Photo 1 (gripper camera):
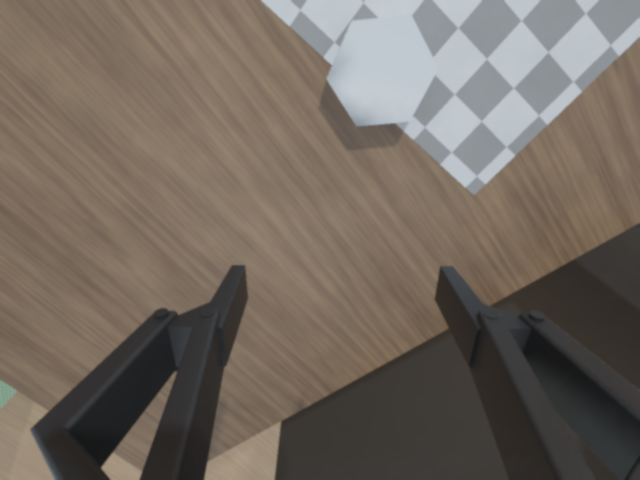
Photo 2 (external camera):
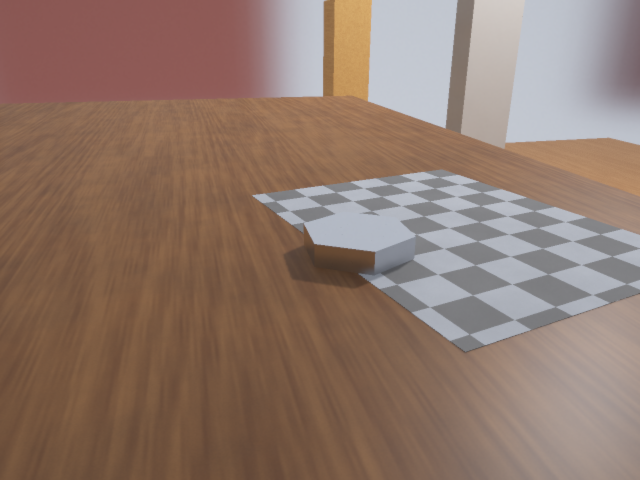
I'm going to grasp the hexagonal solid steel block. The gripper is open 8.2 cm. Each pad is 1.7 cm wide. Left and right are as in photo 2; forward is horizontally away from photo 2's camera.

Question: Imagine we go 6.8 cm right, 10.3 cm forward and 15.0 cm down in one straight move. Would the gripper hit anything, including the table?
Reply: No.
